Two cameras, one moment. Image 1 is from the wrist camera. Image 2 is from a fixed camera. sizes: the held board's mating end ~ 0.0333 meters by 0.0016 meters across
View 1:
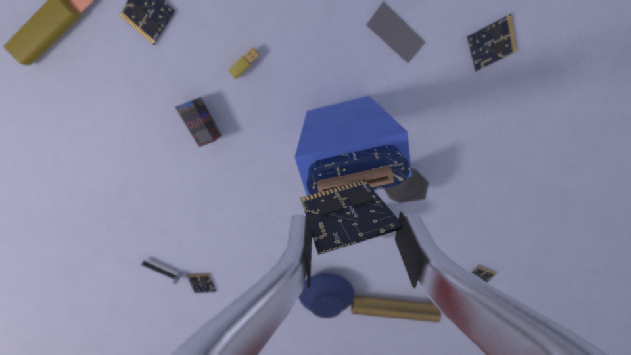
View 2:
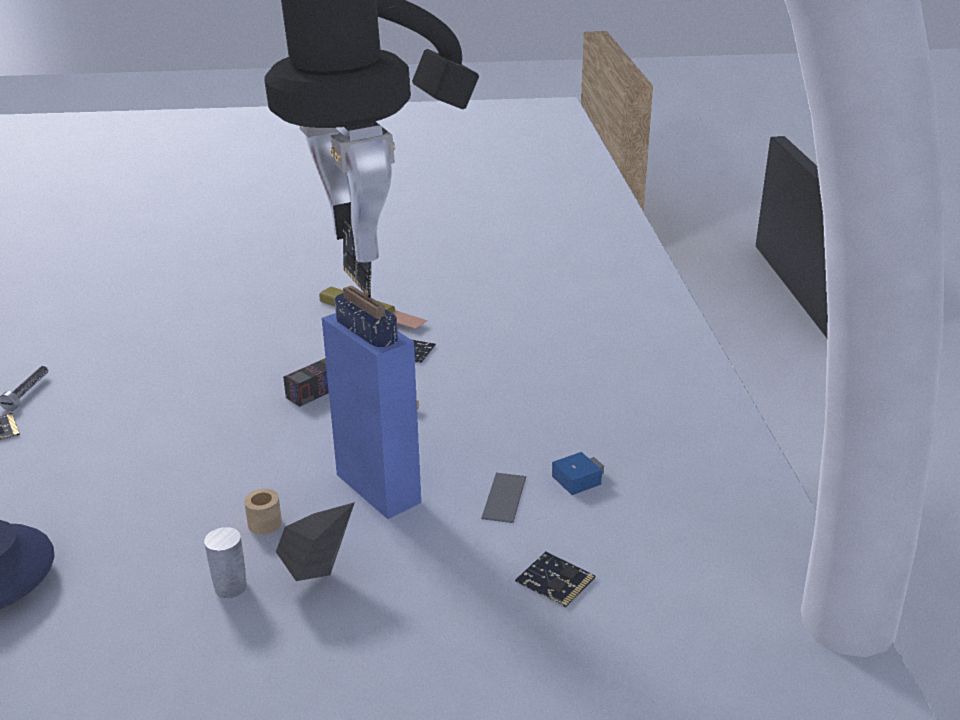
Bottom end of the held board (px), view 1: x=333, y=189
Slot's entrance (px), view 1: x=355, y=185
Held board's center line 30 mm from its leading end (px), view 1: x=354, y=226
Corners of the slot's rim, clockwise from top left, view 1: x=322, y=190, x=388, y=176, x=388, y=179, x=323, y=193
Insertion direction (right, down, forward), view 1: [0.01, -0.44, 0.90]
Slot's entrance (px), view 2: x=363, y=296
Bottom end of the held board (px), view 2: x=356, y=283
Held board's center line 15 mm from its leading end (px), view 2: x=356, y=264
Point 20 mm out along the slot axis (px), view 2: x=361, y=267
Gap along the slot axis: 4.5 mm
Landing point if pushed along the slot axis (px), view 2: x=357, y=289
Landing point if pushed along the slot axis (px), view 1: x=332, y=185

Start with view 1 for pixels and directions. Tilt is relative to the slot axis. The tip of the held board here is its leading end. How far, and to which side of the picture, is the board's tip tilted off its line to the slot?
13° to the left

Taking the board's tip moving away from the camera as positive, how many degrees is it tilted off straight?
-3°

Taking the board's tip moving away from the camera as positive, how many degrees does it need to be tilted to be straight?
3°

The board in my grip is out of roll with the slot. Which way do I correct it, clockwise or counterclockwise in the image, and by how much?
Counterclockwise, by 4°.

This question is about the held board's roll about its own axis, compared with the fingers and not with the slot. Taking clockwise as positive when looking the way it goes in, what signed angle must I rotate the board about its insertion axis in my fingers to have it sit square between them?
10°

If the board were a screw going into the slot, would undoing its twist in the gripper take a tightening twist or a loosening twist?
It would take a tightening twist of 10 degrees.

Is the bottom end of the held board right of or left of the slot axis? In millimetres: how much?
Left, 11.3 mm

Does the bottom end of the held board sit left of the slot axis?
Yes

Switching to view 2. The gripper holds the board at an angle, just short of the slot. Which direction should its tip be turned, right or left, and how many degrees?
Right, 4 degrees
